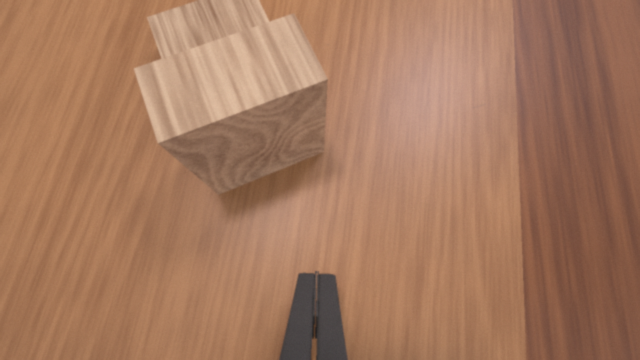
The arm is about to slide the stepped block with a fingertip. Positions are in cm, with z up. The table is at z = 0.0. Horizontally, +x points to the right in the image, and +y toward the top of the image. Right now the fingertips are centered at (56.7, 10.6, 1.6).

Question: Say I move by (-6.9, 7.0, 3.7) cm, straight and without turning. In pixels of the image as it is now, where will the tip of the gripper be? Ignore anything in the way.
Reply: (97, 50)

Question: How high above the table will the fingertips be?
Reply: 5.3 cm

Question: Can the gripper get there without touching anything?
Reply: No
